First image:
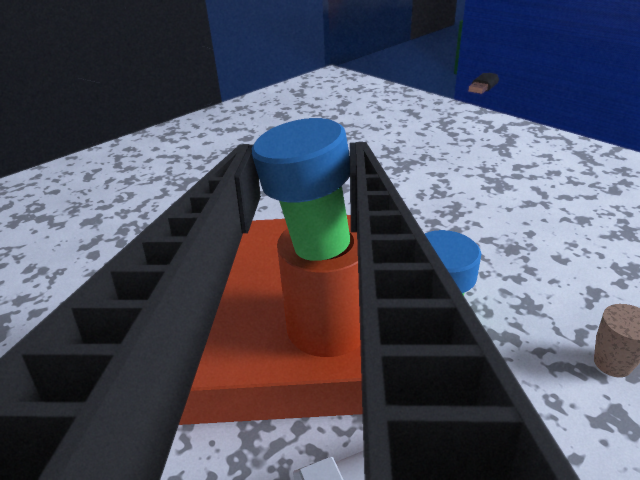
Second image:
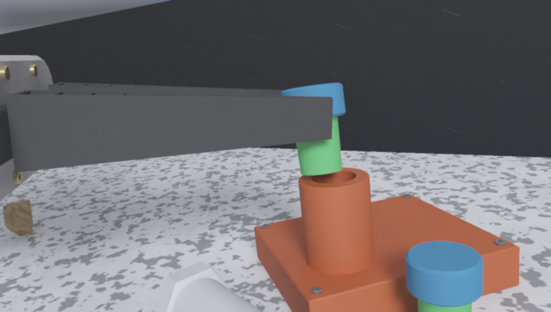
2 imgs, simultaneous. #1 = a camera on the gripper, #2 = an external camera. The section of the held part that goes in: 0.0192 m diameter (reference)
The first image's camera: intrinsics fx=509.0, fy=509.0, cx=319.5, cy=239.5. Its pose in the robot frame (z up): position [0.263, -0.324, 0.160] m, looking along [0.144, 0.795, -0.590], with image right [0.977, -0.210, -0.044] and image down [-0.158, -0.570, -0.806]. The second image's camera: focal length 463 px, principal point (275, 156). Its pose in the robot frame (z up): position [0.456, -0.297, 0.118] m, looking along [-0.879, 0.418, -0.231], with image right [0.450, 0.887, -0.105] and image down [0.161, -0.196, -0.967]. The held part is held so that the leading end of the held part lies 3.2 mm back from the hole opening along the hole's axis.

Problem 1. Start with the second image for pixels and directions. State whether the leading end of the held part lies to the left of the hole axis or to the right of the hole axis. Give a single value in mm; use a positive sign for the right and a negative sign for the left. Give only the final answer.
-5

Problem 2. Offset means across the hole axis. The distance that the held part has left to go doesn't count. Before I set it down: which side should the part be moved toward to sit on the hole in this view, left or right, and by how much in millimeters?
Right, 5 millimeters

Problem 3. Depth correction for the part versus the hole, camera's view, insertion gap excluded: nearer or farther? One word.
farther

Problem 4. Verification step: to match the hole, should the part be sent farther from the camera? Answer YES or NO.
YES

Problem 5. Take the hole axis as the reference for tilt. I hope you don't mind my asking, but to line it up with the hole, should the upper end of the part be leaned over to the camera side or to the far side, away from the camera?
Camera side

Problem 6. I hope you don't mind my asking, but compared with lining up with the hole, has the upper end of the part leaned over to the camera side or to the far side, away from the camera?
Far side
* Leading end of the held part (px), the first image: (322, 242)
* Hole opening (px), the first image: (324, 241)
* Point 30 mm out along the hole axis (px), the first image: (320, 160)
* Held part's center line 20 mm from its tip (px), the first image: (309, 189)
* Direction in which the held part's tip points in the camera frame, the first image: [0.19, 0.80, 0.57]
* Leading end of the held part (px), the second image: (321, 171)
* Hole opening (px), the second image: (333, 176)
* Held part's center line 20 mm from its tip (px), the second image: (315, 126)
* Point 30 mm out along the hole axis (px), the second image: (328, 109)
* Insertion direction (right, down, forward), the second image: [0.10, 0.97, 0.23]
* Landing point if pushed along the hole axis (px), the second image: (322, 178)
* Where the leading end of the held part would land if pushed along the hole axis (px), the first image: (322, 250)
